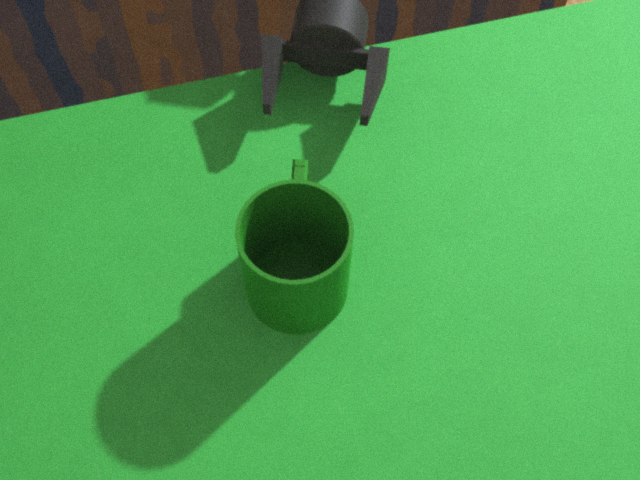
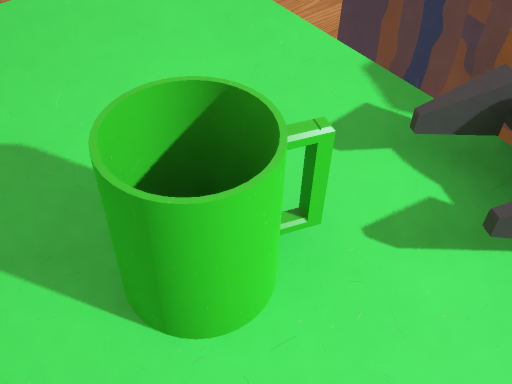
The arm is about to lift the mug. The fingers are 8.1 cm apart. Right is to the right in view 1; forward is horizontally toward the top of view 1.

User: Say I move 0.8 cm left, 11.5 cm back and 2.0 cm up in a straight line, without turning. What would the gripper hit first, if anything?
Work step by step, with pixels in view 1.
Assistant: Path of the gripper's tip: (315, 116) to (304, 217)
Height above the table: 4.2 cm to 6.2 cm
Nothing is in the way.
Answer: Nothing
